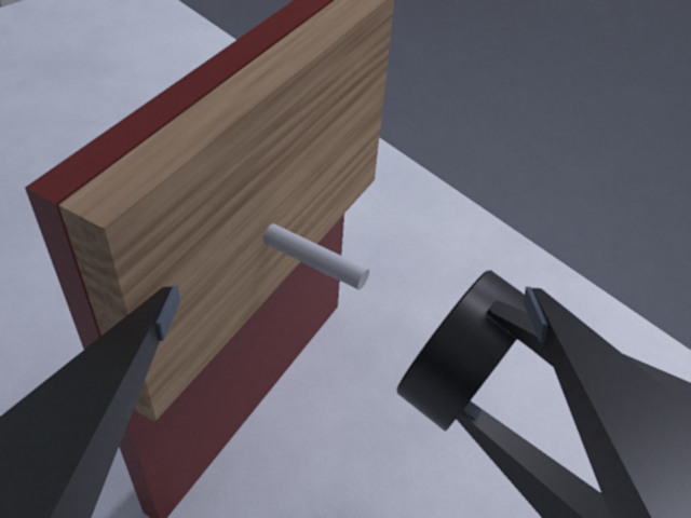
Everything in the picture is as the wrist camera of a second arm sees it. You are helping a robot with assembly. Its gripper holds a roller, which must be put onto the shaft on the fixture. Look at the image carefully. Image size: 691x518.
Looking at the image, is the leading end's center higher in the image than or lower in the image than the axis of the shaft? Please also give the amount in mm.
3.3 mm lower
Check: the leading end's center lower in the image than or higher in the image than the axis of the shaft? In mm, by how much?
3.3 mm lower
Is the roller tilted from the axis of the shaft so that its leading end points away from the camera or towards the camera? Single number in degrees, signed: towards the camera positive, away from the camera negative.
5
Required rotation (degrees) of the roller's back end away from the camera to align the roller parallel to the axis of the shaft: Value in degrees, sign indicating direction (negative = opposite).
-5
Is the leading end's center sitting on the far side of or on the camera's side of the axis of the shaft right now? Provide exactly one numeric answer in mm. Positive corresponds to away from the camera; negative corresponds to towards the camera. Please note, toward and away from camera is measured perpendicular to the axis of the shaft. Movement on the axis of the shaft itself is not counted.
8.3
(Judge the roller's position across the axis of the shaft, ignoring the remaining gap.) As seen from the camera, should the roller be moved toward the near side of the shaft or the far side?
near
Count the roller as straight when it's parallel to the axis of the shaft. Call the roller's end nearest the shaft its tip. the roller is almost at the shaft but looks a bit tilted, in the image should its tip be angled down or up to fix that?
its tip should be angled down.
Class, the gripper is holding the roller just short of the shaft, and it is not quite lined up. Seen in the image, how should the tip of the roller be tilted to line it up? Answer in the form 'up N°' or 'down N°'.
down 11°
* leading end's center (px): (442, 330)
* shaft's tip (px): (363, 279)
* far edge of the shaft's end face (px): (366, 281)
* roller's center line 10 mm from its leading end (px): (469, 351)
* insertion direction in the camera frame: [-0.86, -0.41, 0.31]
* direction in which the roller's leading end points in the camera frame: [-0.78, -0.59, 0.22]
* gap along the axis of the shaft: 26.0 mm
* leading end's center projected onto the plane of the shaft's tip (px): (365, 293)
